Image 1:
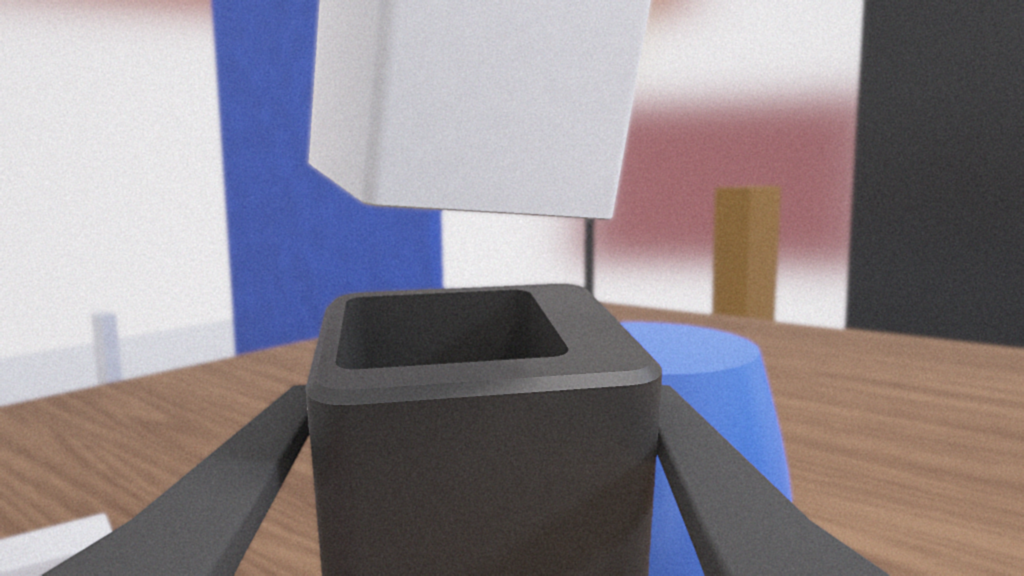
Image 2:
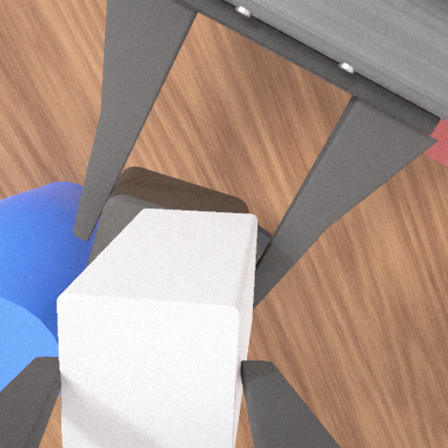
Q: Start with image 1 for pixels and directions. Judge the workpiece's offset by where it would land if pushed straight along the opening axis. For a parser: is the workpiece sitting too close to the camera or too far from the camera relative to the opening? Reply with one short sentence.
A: It is too close to the camera.
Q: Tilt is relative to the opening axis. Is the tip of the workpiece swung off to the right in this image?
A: No.
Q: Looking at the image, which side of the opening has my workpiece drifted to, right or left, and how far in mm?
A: Right, 1.1 mm
